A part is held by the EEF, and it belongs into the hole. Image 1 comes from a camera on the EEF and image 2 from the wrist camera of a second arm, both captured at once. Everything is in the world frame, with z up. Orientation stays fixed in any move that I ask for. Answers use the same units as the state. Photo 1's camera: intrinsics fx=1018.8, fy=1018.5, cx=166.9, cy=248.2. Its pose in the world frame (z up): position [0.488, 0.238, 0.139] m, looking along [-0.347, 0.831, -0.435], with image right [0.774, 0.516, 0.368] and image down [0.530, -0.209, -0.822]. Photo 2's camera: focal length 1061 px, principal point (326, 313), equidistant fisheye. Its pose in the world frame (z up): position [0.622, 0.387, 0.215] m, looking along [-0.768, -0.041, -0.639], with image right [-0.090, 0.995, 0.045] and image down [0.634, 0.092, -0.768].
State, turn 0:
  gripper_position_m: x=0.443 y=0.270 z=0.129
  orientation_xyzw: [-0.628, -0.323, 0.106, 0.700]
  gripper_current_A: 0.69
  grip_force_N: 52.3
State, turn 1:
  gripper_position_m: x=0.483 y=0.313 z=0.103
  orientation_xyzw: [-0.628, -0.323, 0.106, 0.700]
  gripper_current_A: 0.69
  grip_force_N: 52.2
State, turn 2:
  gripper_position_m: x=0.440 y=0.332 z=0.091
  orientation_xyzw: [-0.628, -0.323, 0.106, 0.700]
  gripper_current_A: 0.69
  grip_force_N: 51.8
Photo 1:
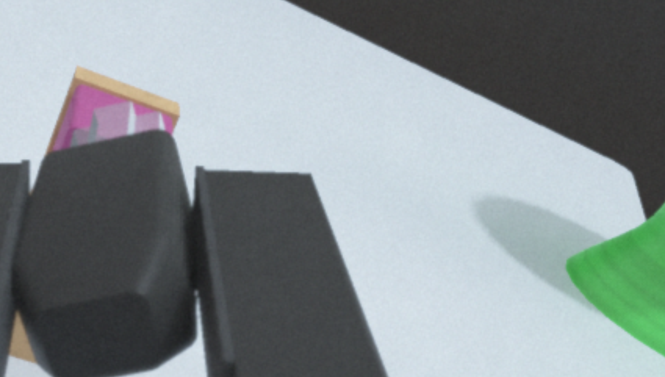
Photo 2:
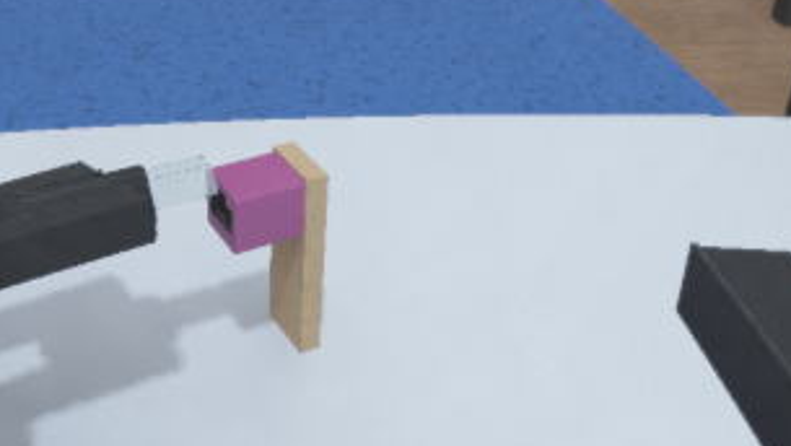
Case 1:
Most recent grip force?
51.8 N
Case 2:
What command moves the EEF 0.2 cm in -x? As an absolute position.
x=0.438 y=0.332 z=0.091
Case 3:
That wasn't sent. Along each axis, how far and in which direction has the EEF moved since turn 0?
x=-0.003 y=0.062 z=-0.038
